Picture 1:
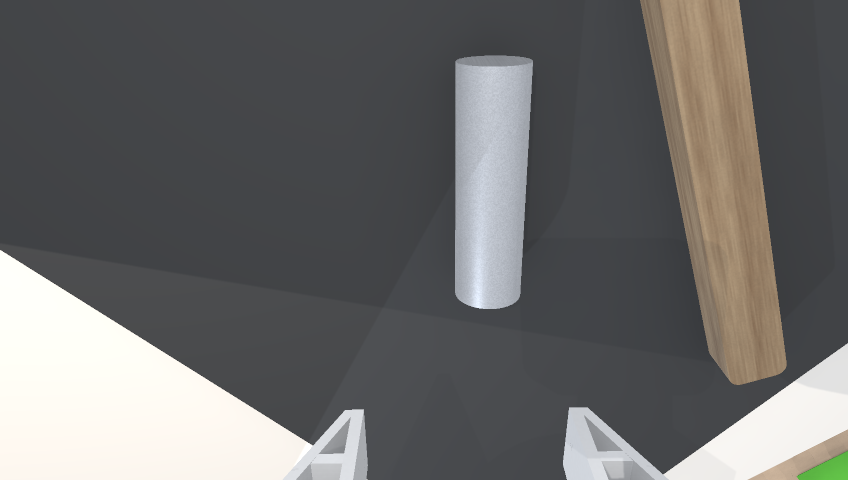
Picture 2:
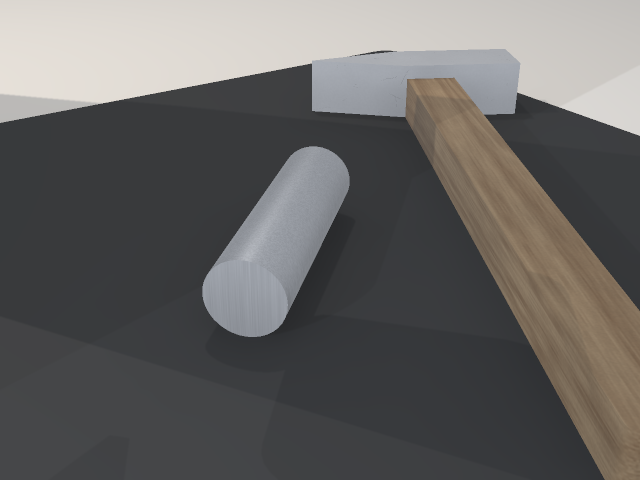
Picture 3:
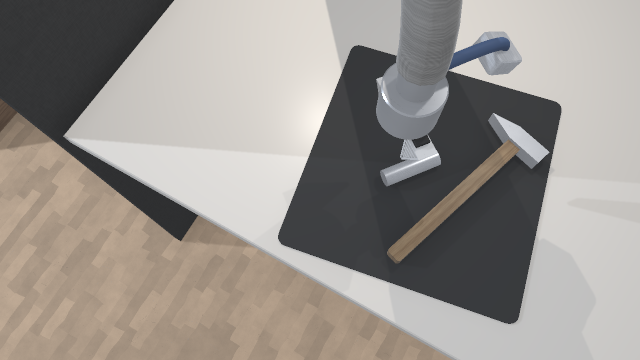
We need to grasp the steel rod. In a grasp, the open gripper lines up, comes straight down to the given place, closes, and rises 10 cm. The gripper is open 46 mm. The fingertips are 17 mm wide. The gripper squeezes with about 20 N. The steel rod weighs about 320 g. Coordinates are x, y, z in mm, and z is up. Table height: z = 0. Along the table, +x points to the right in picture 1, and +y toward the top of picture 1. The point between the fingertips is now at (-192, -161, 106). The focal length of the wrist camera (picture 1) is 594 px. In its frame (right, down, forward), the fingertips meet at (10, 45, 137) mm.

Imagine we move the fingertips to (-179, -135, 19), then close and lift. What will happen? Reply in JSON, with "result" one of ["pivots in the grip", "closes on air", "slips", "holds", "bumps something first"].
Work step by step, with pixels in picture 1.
Open fingertips: (420, 199) and (554, 198)
Their height above the table: 19 mm
Way in: clear.
The fingers overlap it by 6 mm from their tips.
They meet a corner or a slope.
That's too steep for friction to hold.
Answer: {"result": "slips"}

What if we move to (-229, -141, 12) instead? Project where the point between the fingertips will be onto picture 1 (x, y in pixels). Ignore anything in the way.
(347, 206)

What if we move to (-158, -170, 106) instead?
(605, 467)

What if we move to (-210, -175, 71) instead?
(393, 388)
